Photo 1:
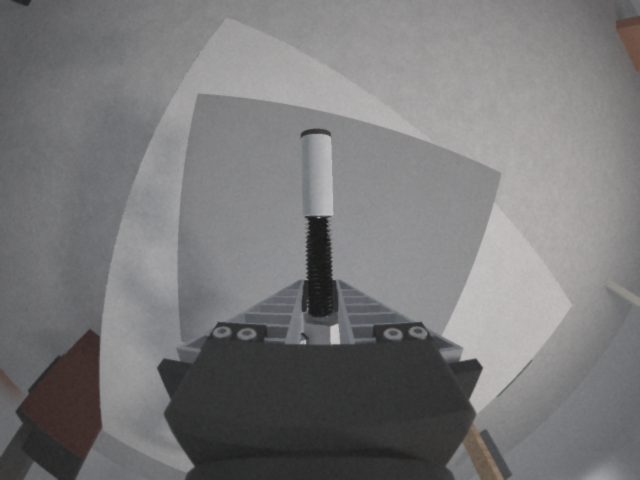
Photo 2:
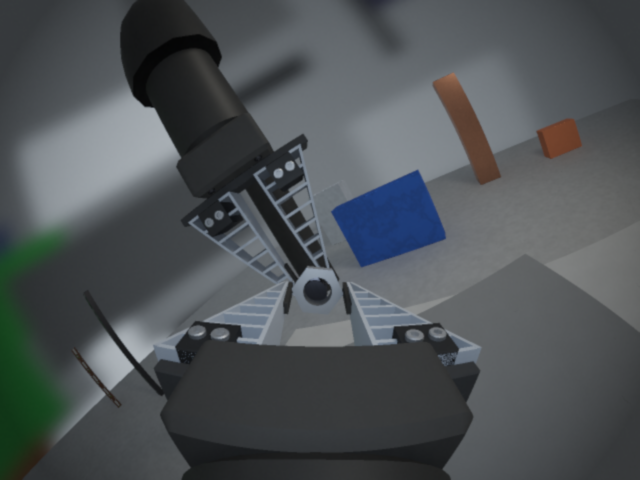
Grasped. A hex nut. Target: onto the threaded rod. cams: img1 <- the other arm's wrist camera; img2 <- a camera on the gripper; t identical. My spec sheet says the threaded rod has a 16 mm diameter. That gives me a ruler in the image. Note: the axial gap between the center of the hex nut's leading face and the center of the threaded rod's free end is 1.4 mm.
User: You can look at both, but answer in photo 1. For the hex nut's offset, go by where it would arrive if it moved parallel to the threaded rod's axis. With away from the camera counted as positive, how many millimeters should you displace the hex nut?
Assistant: 2 mm

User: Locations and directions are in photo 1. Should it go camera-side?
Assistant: No.

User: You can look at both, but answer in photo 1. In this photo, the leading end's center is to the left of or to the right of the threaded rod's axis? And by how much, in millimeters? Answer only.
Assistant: 3 mm right

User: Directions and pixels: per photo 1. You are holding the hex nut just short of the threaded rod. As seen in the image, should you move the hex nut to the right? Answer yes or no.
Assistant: No
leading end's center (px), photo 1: (325, 316)
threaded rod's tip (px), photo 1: (320, 313)
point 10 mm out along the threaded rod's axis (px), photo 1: (320, 328)
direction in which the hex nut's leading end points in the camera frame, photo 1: [-0.02, -1.00, -0.10]
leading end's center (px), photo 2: (317, 287)
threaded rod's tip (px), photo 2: (315, 292)
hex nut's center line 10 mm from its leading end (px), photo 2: (317, 290)
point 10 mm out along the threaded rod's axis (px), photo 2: (314, 295)
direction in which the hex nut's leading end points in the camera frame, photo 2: [-0.01, 0.01, 1.00]
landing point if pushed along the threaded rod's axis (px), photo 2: (317, 287)
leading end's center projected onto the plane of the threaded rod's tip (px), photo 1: (325, 314)
